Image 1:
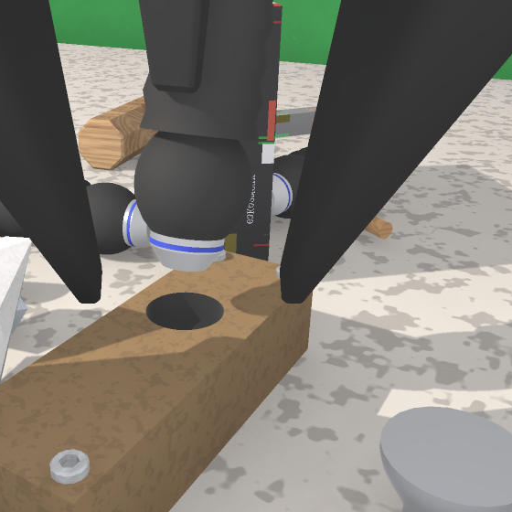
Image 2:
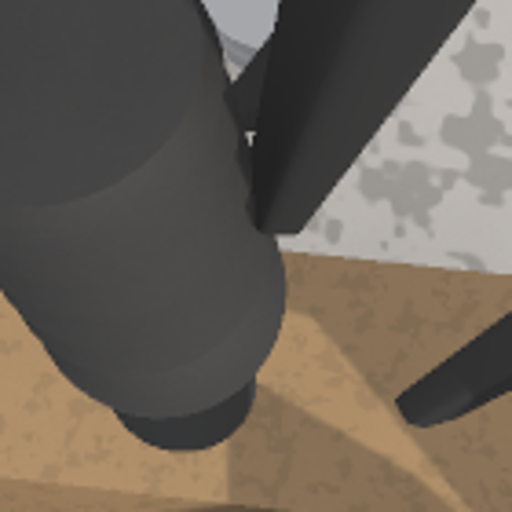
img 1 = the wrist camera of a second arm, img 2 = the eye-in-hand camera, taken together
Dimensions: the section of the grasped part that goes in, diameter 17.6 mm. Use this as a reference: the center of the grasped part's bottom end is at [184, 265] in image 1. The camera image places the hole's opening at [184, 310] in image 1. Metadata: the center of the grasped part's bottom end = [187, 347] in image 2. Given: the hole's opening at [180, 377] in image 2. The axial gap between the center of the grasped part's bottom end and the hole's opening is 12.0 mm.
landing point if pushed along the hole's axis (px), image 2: [180, 378]
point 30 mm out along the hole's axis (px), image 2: [199, 291]
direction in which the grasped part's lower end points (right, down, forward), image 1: [-0.11, 0.97, 0.22]
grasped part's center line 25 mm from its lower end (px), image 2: [147, 268]
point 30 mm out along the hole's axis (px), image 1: [184, 193]
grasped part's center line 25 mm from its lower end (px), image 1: [196, 160]
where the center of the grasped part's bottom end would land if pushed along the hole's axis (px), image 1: [184, 310]

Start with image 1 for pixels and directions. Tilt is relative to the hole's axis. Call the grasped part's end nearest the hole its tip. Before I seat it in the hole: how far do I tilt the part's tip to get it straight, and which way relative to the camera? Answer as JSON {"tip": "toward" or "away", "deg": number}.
{"tip": "away", "deg": 12}
